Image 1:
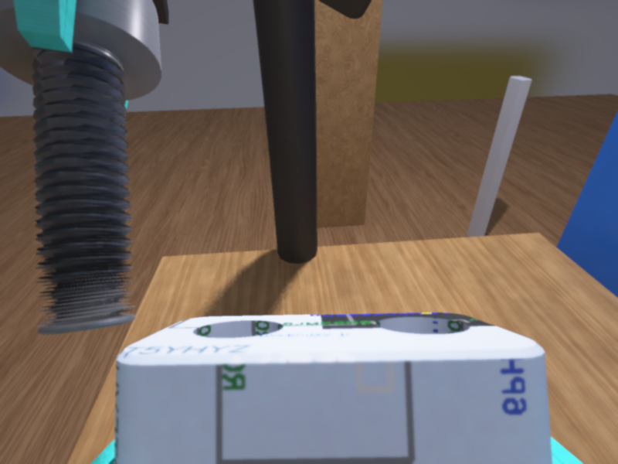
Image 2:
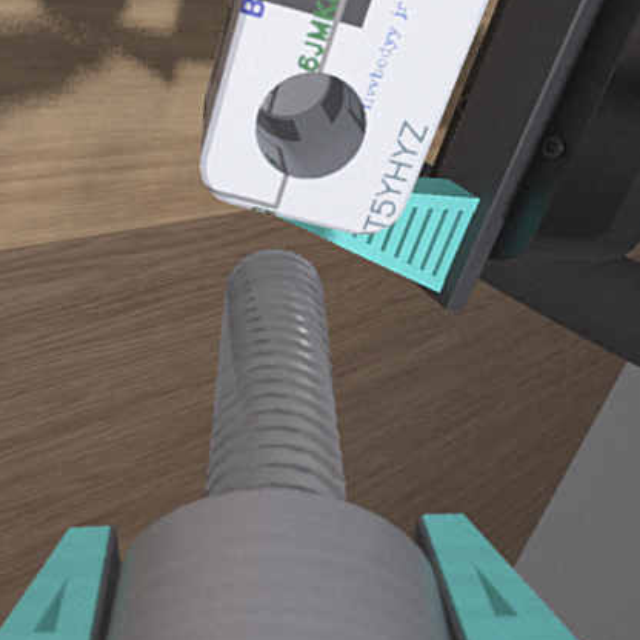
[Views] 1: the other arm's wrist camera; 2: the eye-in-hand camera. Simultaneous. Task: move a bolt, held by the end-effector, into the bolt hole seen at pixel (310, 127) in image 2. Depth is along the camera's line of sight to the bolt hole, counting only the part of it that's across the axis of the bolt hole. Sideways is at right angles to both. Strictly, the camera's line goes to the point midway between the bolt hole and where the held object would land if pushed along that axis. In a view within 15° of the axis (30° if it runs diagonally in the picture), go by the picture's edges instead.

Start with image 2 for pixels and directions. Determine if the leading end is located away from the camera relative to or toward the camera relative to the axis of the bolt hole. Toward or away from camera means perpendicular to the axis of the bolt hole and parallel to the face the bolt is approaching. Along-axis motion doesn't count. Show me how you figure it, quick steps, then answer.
Image 2: leading end at (273, 287), bolt hole at (310, 127)
Image 1: leading end at (89, 326), bolt hole at (239, 328)
Let g be the gap along the axis, d the offset away from image 2's camera, and s the offset to the right in image 2
s ≈ -11.9 mm
In image 2 it looks 21.5 mm out along the axis: 0.31 g + 0.93 d + 0.17 s = 21.5
In image 1 it looks 1.8 mm out along the axis: 0.98 g - 0.06 d - 0.18 s = 1.8
Solving: g = 1.2 mm, d = 24.9 mm
So: Away
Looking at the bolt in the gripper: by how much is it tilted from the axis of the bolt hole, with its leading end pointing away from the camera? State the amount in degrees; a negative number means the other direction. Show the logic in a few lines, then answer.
If it were straight, the bolt would be seen about 30° from end-on
It's seen about 34° from end-on
Its tail end leans 34 - 30 = 4° away from the camera, so its leading end points toward the camera
So: -4
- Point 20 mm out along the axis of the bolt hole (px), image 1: (238, 224)
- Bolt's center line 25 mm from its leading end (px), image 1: (85, 196)
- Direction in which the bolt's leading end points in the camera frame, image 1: [0.11, 0.99, -0.13]
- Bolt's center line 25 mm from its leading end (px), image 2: (274, 394)
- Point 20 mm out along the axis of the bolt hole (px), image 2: (331, 173)
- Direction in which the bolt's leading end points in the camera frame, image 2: [0.06, -0.45, 0.89]
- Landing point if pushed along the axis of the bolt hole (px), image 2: (273, 284)
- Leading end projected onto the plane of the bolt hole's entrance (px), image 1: (89, 333)
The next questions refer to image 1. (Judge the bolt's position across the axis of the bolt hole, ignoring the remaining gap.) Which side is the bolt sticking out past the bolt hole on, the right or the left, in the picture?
left
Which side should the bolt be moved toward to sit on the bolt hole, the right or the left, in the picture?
right
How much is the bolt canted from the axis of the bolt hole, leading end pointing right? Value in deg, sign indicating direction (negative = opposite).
4
